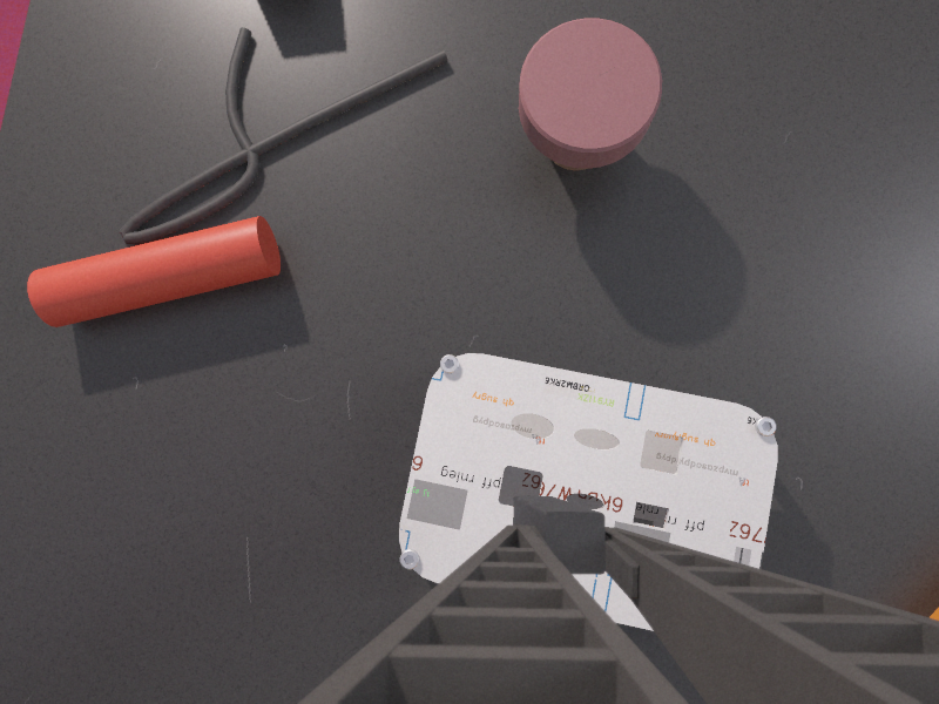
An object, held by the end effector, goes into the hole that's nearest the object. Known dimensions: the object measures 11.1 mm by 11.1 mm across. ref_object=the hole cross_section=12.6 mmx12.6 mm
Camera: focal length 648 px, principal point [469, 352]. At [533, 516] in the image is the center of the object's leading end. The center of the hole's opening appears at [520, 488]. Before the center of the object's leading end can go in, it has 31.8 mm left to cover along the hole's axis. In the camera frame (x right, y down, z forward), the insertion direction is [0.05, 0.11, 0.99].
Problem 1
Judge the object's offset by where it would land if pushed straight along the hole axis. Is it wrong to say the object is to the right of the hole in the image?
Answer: No
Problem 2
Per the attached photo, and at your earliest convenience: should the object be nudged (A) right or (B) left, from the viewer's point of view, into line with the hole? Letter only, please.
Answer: B
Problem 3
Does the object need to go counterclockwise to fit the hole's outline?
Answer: No
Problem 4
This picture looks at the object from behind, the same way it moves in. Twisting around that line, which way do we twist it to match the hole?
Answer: Clockwise.
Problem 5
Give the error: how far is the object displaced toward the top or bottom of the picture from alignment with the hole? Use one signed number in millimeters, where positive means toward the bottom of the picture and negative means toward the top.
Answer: +4.2 mm
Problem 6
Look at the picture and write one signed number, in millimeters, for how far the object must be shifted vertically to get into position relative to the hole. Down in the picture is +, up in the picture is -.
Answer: -4.2 mm
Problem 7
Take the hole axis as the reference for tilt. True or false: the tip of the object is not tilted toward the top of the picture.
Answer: True
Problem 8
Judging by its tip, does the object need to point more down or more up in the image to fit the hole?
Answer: up
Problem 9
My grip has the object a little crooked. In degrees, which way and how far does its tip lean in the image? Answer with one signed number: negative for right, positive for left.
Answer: 5°
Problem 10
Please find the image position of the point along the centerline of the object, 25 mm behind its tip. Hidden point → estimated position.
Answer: [548, 526]
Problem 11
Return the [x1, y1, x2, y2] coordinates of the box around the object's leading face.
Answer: [512, 495, 554, 538]
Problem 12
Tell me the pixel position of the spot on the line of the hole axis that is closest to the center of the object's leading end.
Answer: [524, 500]
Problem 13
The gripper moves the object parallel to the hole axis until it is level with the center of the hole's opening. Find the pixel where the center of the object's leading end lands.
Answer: [529, 502]
